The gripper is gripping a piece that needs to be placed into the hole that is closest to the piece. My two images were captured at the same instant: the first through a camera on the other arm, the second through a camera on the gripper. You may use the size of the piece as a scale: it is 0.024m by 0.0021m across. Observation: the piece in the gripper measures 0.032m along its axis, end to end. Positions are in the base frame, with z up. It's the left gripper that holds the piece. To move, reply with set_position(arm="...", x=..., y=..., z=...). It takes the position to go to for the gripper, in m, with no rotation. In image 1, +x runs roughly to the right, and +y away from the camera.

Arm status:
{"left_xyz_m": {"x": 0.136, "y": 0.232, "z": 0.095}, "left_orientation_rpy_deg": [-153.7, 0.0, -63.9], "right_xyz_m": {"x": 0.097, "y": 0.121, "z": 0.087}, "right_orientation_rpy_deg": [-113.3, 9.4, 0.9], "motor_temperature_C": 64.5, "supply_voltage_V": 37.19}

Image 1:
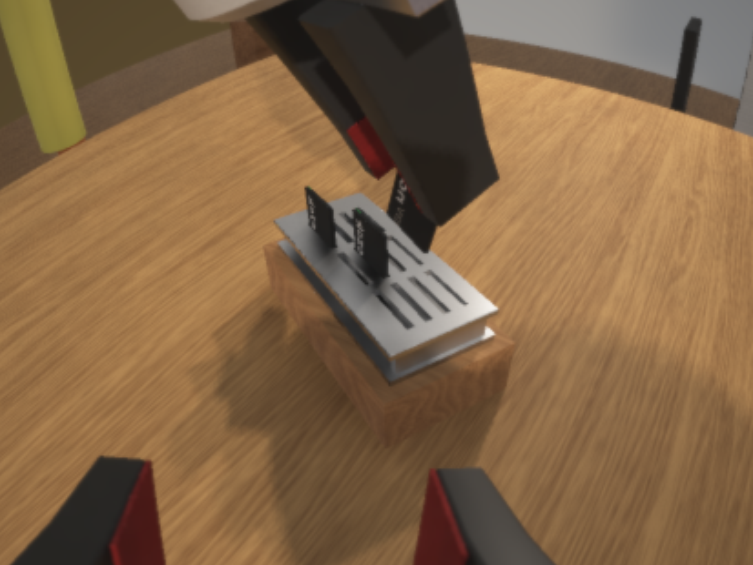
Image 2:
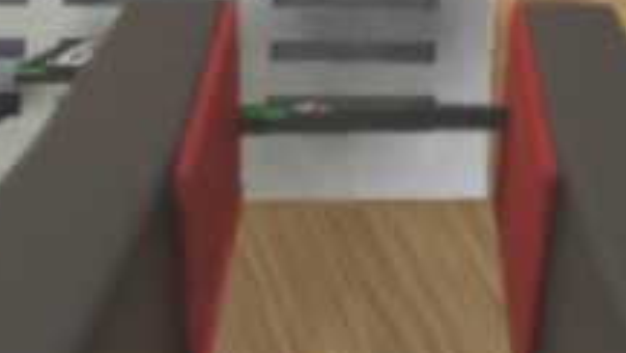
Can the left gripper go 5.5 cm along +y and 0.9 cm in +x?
set_position(arm="left", x=0.145, y=0.287, z=0.095)

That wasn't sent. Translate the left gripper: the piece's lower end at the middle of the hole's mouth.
set_position(arm="left", x=0.138, y=0.233, z=0.064)
